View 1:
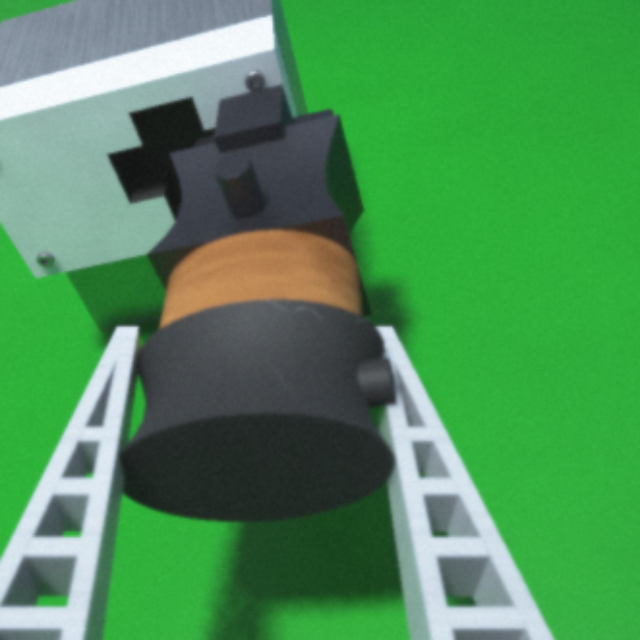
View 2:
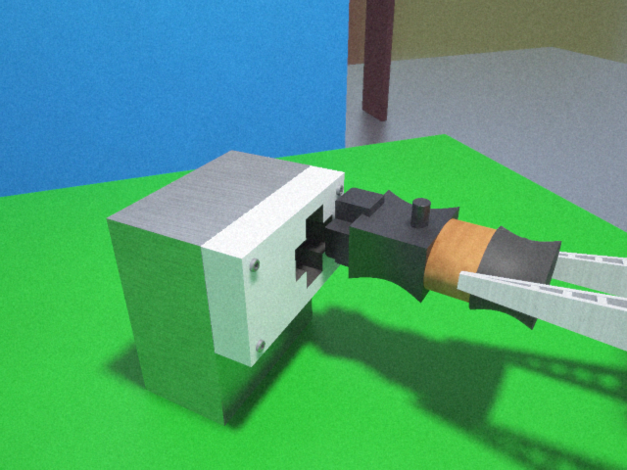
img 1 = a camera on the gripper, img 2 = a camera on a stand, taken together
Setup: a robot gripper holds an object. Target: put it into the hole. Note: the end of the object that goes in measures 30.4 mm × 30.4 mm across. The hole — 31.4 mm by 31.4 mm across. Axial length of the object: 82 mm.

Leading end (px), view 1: x=271, y=148
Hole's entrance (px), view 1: x=183, y=164
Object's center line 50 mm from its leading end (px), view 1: x=260, y=313
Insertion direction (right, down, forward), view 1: [-0.01, -0.69, 0.73]
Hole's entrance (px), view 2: x=314, y=246
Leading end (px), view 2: x=342, y=225
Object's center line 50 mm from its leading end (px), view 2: x=458, y=258
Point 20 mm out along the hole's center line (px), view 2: x=361, y=259
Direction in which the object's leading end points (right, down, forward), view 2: [-0.85, -0.26, 0.46]
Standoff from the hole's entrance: 2.5 mm
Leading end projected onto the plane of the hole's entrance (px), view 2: x=337, y=223
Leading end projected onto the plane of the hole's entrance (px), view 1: x=271, y=142
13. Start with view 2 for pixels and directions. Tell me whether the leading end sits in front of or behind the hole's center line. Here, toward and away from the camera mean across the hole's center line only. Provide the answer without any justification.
Behind
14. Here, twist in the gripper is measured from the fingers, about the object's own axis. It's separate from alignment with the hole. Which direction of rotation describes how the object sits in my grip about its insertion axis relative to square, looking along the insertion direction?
Counterclockwise
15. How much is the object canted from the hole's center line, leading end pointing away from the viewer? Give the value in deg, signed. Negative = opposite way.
3.4
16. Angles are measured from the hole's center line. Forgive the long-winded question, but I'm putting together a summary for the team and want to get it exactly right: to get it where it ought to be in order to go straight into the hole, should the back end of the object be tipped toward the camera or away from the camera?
Away
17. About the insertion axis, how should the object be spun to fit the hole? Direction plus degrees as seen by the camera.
CW 2.0°
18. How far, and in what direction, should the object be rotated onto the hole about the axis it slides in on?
2.0 degrees clockwise
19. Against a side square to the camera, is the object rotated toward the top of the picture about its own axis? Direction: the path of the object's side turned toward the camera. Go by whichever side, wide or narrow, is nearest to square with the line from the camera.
No
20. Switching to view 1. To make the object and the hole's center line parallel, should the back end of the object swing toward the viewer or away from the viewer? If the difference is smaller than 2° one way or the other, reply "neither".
neither
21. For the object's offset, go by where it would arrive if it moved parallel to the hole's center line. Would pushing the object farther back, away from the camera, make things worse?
No
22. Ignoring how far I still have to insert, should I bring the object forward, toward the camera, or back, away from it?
I should bring it back.
